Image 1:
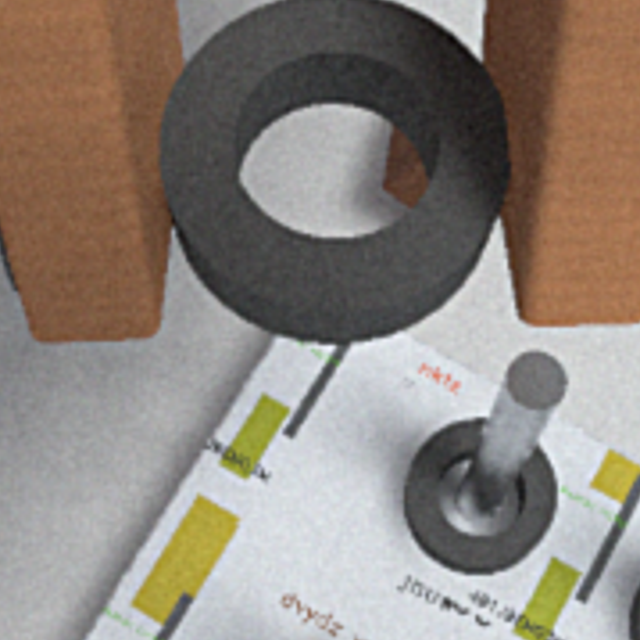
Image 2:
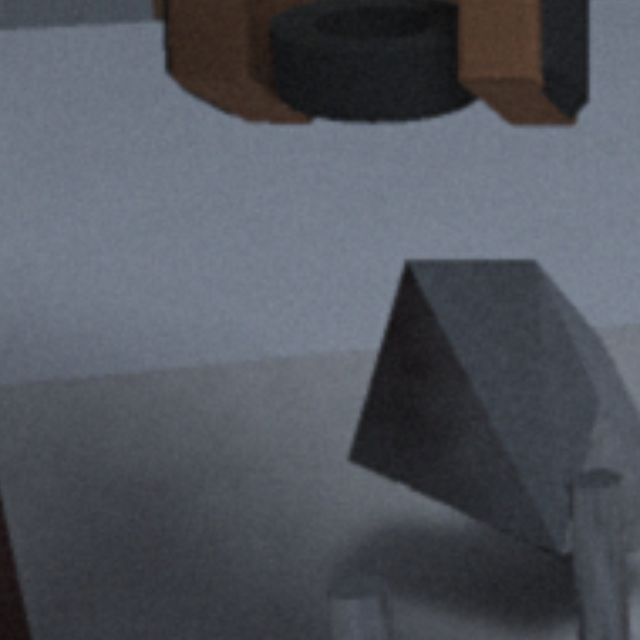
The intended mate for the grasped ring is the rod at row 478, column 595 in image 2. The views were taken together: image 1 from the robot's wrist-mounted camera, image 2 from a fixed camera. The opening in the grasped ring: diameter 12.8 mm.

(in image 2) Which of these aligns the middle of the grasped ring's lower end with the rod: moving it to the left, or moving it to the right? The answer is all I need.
right

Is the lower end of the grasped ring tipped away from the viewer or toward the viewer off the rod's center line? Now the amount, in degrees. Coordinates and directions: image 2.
away, 4 degrees

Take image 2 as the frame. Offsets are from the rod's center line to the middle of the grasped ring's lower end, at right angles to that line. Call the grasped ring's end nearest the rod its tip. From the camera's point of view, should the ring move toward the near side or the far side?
Toward the near side.

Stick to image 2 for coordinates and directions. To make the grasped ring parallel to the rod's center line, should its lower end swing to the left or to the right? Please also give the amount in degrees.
right, 1 degree
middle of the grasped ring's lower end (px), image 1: (333, 188)
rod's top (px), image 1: (536, 380)
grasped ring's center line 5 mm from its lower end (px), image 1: (335, 157)
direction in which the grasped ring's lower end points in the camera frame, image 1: [-0.09, 0.28, 0.96]
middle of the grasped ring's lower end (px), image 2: (381, 92)
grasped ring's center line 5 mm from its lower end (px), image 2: (377, 45)
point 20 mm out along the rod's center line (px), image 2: (585, 313)
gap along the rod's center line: 43.9 mm
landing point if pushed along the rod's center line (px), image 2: (421, 475)
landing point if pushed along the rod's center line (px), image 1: (335, 390)

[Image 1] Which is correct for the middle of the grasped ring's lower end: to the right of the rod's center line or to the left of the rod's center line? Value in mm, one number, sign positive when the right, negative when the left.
-19.8

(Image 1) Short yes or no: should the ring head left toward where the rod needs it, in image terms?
No
